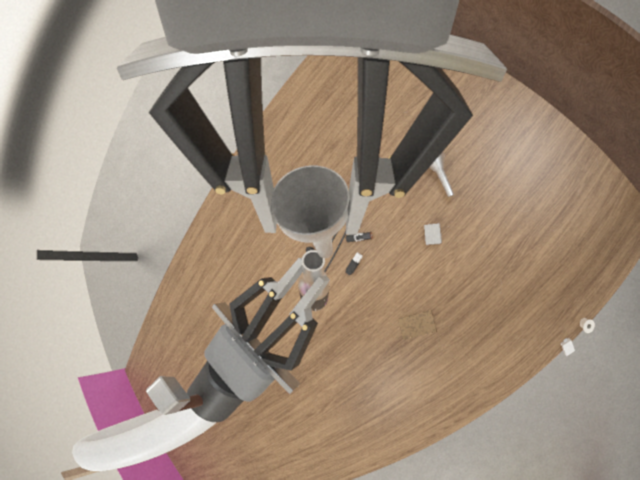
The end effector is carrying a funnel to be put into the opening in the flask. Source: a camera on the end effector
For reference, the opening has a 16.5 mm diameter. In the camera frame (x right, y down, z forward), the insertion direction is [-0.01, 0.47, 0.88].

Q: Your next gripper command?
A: Tilt the funnel's back end 7° to the right and 7° away from the viewer, pivoting on its tip. Shift the funnel 0.0097 m to the left and 0.0016 m away from the viewer. Then guide it straight in.

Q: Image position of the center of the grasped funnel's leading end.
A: [325, 251]

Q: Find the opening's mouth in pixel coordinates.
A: [313, 260]

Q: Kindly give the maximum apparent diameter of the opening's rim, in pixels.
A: 20 px

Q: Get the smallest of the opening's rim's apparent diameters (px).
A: 18 px

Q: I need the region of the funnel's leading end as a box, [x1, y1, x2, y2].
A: [318, 244, 333, 258]

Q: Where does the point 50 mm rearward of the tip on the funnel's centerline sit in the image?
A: [317, 223]

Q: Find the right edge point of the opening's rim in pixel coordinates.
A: [323, 260]

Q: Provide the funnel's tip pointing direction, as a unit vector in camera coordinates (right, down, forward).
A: [0.12, 0.37, 0.92]

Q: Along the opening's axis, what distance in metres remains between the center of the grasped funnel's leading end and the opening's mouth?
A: 0.0220 m

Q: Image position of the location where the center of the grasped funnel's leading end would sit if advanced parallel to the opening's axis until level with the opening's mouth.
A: [324, 262]

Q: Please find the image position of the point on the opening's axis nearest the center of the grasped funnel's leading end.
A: [312, 248]
